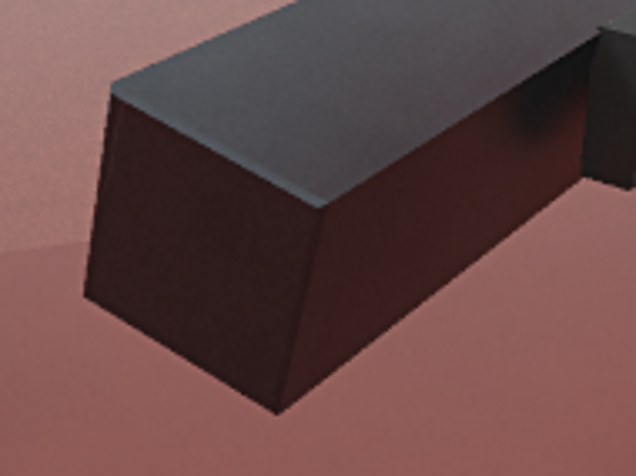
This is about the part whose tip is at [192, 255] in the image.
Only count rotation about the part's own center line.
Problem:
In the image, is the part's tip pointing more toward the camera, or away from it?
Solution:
toward
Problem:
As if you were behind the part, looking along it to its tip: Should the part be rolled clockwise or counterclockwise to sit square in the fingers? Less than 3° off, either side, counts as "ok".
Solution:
clockwise
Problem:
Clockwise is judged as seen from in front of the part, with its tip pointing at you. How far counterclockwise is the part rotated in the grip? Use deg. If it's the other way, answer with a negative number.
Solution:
-13
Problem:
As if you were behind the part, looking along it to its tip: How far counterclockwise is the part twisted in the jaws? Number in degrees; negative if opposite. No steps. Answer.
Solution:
13
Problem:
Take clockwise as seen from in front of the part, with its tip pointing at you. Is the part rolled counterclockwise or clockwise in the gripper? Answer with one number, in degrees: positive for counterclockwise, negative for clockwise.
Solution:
-13
